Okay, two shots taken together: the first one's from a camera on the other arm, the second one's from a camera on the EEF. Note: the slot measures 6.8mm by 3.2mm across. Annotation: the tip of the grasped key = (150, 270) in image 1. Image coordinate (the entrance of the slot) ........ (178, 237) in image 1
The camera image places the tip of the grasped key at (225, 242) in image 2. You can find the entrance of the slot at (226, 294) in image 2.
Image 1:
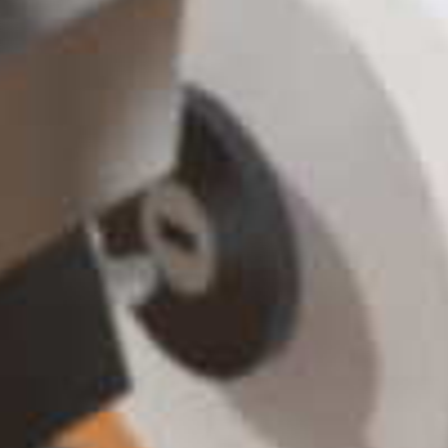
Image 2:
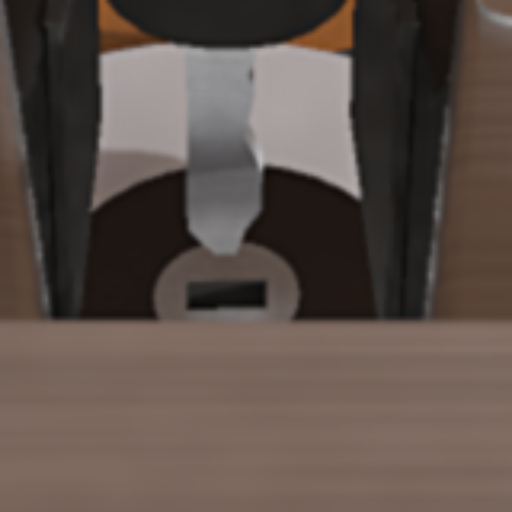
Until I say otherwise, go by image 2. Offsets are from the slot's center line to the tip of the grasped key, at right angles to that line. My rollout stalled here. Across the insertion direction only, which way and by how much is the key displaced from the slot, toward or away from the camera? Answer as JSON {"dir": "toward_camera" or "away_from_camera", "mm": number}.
{"dir": "away_from_camera", "mm": 3}
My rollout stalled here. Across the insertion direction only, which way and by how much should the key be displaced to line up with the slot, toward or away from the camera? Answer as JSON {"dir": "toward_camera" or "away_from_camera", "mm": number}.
{"dir": "toward_camera", "mm": 3}
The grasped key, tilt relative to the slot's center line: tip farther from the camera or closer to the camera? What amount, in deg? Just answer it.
Farther, 2.3 degrees
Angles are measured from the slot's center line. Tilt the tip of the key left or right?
Right
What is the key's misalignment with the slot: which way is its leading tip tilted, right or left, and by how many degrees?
Left, 3.2 degrees
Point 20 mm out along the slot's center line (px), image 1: (15, 298)
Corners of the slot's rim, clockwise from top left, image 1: (157, 211), (197, 235), (198, 263), (158, 239)
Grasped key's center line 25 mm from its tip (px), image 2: (226, 17)
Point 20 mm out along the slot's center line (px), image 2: (212, 118)
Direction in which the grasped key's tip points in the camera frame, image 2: [0.00, 0.76, 0.65]
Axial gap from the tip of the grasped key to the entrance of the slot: 4 mm
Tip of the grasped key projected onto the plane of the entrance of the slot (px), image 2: (227, 271)
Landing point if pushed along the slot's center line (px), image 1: (178, 259)
